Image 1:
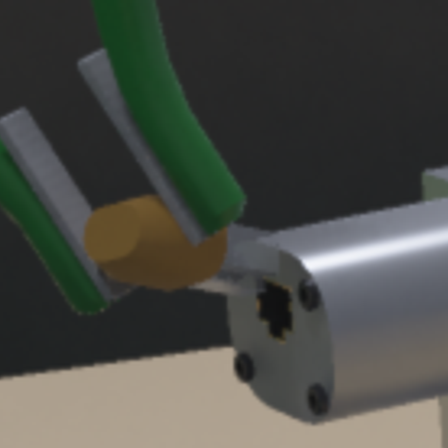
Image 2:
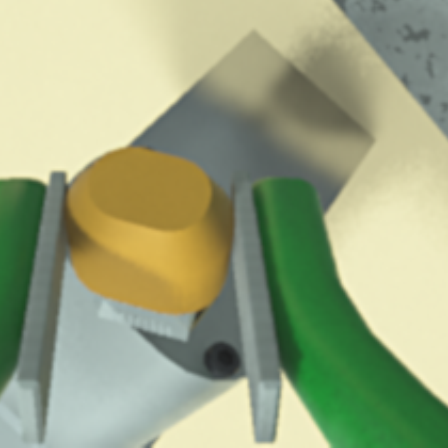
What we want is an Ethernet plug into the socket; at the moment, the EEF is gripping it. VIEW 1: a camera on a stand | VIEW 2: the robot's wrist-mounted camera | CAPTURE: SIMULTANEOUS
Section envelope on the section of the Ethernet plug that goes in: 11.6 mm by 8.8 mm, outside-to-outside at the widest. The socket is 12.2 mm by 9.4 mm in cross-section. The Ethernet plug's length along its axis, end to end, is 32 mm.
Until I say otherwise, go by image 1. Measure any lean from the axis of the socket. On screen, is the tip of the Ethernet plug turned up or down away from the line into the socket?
down

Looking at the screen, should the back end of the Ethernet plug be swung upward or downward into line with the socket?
downward

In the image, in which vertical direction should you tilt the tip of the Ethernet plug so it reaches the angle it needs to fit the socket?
Up

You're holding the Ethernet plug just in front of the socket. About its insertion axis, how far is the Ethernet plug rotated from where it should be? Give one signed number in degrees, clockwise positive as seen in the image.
-20°

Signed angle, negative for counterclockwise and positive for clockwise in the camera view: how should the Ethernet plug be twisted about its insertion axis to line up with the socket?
20°

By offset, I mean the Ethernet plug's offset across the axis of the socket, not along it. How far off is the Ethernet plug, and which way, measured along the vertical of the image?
7.4 mm toward the top

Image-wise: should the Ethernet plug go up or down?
Down

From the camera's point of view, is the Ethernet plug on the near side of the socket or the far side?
The near side.

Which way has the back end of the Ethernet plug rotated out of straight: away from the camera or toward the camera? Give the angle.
Toward the camera, 24°

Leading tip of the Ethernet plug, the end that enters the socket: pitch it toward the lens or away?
Toward the lens

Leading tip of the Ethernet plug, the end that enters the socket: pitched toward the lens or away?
Away
